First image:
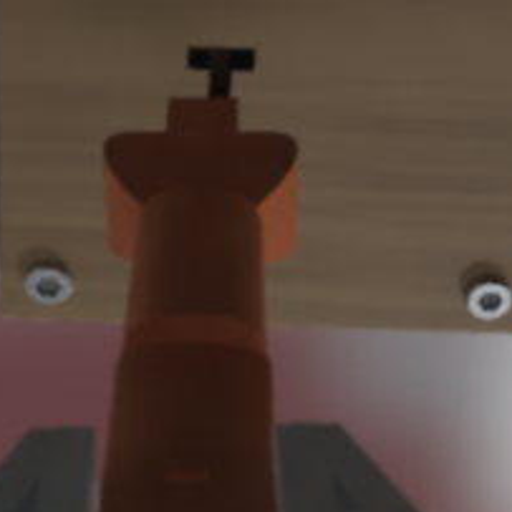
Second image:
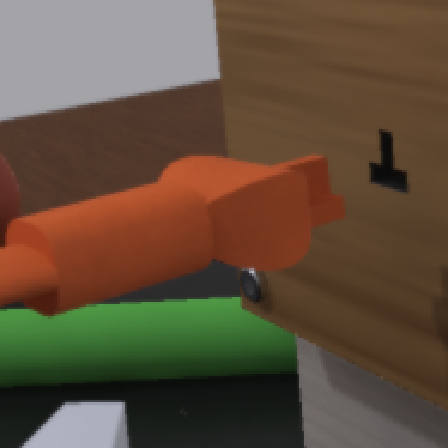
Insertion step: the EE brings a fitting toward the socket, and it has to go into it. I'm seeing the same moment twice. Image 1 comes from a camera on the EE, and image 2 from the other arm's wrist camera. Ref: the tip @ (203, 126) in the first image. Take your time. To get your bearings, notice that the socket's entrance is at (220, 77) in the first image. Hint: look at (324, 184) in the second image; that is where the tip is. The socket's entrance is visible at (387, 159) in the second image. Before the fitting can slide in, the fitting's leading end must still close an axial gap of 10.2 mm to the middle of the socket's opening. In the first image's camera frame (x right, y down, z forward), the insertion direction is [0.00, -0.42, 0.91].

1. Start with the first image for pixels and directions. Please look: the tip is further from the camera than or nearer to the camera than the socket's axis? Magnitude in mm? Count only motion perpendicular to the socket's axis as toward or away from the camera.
nearer, 0.3 mm

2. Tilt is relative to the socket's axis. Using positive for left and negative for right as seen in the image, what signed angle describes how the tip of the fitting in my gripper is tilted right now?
-2.6°

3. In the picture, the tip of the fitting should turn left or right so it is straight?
left

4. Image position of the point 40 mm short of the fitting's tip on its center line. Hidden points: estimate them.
(191, 424)

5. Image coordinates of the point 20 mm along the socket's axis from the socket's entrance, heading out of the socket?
(228, 182)

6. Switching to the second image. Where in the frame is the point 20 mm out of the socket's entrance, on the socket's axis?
(237, 201)

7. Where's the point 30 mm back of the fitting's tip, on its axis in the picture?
(70, 256)

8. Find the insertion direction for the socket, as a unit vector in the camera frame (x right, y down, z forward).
[0.80, -0.16, 0.57]

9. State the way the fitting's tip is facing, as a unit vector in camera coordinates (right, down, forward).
[0.78, -0.16, 0.61]

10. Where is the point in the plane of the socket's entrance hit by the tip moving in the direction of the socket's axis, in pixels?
(398, 163)

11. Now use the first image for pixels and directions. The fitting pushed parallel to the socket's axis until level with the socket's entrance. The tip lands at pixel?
(201, 76)

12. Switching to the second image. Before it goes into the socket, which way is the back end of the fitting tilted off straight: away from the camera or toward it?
The back end is tilted 2.7° toward the camera.

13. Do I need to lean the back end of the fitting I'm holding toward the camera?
No.

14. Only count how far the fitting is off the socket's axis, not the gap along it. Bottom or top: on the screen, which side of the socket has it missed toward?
bottom

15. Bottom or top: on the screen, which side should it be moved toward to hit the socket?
top
